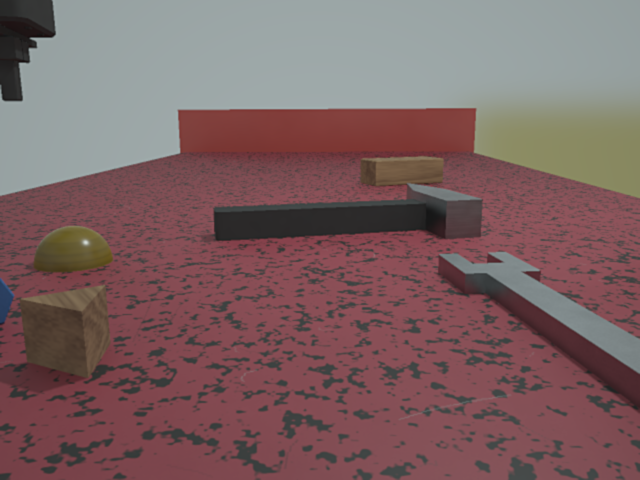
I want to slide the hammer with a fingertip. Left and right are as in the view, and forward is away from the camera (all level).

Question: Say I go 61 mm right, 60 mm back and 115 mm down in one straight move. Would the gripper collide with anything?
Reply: Yes
